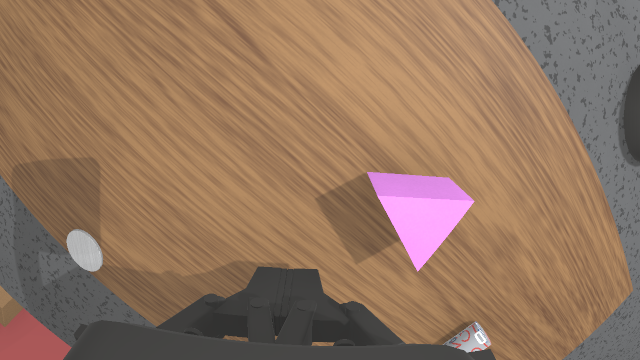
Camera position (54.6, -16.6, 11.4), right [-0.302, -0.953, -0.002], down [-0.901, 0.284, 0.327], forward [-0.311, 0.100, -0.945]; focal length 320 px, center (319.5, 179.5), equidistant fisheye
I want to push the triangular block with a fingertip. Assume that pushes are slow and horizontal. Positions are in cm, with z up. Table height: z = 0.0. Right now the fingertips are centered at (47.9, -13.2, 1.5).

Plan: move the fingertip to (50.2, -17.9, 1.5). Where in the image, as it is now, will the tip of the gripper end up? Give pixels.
(396, 188)

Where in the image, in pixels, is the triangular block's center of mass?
(415, 209)

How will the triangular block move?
It slides, and turns clockwise by about 35° (seen from above).
